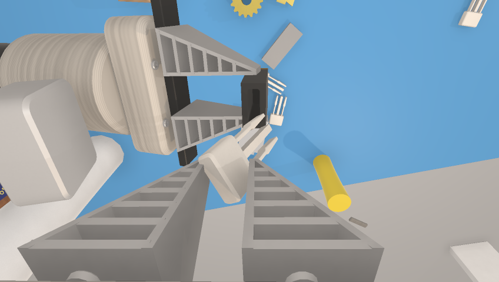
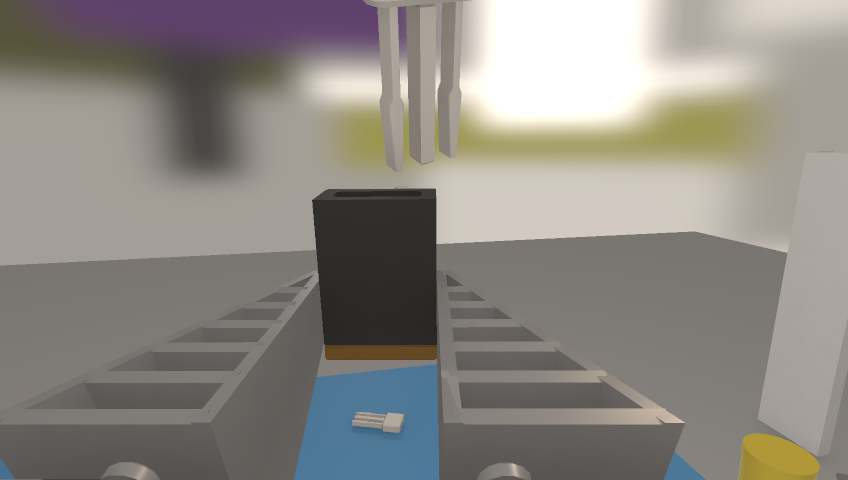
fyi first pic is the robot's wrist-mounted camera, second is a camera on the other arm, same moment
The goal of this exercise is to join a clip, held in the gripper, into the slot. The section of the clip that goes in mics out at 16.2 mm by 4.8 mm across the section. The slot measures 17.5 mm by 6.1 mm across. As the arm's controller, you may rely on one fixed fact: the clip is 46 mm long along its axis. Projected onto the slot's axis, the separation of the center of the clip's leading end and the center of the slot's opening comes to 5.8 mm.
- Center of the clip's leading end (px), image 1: (267, 128)
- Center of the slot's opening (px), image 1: (253, 106)
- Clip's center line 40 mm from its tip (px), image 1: (226, 172)
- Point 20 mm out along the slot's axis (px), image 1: (249, 122)
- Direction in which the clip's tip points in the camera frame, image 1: [0.42, -0.44, 0.80]
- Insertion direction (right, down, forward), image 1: [0.09, -0.46, 0.88]
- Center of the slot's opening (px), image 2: (377, 193)
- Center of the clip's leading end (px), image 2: (421, 160)
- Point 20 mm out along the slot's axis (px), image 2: (373, 87)
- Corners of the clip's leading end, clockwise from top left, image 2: (385, 163), (444, 148), (456, 156), (396, 172)
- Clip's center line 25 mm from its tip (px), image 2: (421, 30)
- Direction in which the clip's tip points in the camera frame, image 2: [0.00, 0.81, 0.59]
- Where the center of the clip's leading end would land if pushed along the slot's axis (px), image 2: (422, 187)
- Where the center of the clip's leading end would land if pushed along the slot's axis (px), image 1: (267, 123)
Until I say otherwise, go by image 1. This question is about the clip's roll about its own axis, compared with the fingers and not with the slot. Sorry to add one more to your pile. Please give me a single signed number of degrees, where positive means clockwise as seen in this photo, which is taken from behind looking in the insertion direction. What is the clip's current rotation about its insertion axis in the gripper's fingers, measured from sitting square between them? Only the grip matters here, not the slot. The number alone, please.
-32
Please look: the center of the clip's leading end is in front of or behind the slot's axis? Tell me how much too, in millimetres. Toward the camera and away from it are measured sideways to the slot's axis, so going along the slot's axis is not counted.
Behind, 7.7 mm
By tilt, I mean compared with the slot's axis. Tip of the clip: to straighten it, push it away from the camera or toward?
Away
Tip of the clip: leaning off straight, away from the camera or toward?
Toward
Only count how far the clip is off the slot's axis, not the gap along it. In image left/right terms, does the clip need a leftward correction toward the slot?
Yes
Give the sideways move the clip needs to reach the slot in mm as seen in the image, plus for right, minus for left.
-8.0 mm
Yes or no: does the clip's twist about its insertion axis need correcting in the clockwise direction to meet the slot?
Yes
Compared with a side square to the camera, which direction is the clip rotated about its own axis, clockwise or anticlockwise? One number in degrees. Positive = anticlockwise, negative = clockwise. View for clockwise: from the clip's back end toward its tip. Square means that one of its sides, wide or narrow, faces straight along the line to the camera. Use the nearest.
-21
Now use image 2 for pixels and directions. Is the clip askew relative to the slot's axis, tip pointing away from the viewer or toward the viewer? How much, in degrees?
Away, 19°
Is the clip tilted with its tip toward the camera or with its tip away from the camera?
It's tilted 19° with its tip away from the camera.
